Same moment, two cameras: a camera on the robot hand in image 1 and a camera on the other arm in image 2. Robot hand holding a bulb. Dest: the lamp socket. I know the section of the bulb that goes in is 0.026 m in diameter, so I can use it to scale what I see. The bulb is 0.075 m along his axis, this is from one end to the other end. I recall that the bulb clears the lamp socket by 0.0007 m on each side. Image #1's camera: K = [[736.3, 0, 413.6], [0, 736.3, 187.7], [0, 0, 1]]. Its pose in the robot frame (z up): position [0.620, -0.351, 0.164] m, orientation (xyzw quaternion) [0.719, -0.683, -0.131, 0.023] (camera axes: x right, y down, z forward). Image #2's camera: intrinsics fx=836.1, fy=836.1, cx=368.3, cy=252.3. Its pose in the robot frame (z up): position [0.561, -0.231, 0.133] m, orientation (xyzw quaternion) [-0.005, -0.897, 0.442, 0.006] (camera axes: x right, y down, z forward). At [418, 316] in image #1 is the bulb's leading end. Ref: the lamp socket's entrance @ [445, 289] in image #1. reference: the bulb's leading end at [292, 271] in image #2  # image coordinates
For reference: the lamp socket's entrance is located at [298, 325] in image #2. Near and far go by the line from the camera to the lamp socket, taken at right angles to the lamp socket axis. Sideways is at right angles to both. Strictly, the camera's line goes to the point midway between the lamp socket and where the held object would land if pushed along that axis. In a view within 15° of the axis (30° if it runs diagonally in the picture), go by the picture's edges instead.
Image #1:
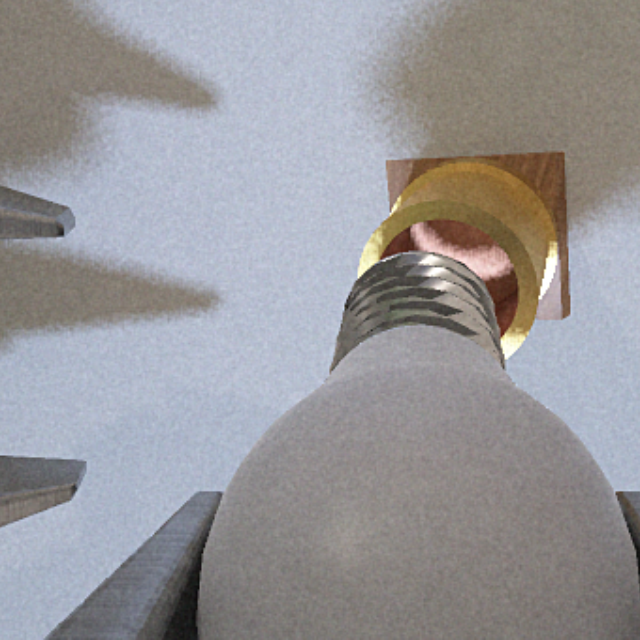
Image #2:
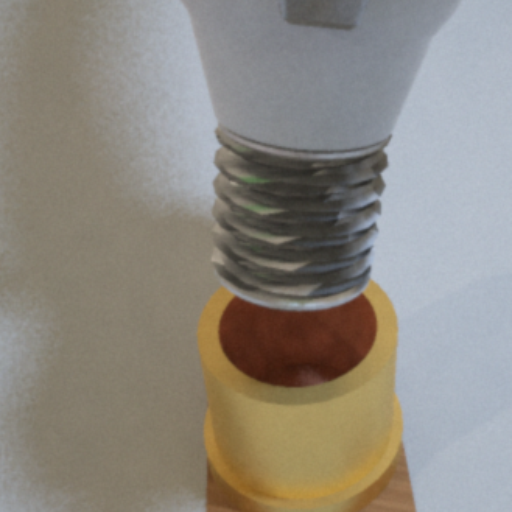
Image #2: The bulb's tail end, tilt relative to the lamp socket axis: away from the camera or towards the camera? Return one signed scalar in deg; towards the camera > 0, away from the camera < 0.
-13
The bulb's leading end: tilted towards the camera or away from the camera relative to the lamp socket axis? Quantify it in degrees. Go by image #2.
13° towards
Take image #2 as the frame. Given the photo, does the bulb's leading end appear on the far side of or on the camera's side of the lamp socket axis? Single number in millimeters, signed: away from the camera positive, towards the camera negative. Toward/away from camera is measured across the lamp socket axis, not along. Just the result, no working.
-1.8
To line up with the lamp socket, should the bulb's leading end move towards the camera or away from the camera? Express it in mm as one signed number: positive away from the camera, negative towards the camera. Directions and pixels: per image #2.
1.8
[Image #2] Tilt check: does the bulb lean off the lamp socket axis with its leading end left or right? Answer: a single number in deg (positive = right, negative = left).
-7
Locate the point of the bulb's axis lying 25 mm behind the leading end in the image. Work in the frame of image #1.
[418, 406]
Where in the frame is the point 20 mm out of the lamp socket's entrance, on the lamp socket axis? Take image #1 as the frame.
[421, 332]
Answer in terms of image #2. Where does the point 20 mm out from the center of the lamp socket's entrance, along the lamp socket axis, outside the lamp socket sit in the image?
[293, 237]
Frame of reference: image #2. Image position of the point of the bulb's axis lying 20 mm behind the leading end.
[301, 154]
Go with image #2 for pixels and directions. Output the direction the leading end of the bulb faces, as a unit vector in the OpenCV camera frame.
[-0.11, 0.87, 0.47]
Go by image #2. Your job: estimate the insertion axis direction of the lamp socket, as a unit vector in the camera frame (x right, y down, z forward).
[-0.02, 0.74, 0.67]
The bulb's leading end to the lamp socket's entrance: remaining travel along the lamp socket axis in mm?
14.5 mm
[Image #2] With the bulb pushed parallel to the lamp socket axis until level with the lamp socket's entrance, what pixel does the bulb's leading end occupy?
[296, 332]
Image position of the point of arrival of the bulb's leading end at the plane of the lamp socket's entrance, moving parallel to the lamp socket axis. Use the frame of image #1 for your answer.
[436, 287]
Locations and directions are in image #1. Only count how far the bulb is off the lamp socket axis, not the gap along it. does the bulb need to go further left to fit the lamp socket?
no
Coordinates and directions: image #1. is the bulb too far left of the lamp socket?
yes
